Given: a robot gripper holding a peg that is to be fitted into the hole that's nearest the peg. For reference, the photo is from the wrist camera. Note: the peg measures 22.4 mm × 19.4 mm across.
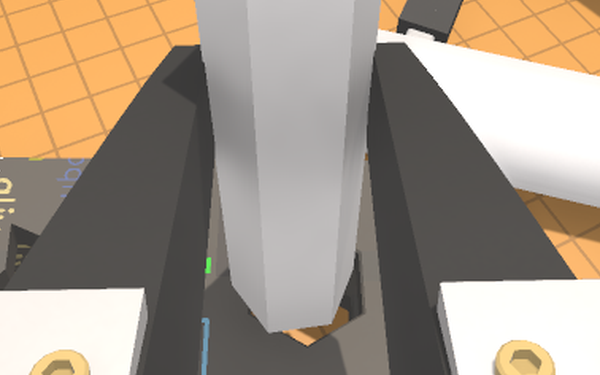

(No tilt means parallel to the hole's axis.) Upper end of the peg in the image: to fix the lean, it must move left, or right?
right
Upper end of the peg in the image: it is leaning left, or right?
left
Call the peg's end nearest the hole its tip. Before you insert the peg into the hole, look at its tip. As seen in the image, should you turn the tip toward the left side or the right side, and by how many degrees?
The left side, 2 degrees
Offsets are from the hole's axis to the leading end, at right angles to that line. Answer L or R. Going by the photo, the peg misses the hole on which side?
L
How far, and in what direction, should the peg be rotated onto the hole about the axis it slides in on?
23 degrees counterclockwise
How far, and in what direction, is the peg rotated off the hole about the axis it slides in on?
23 degrees clockwise
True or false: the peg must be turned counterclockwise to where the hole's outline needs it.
True
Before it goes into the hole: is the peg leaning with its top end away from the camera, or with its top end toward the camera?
toward
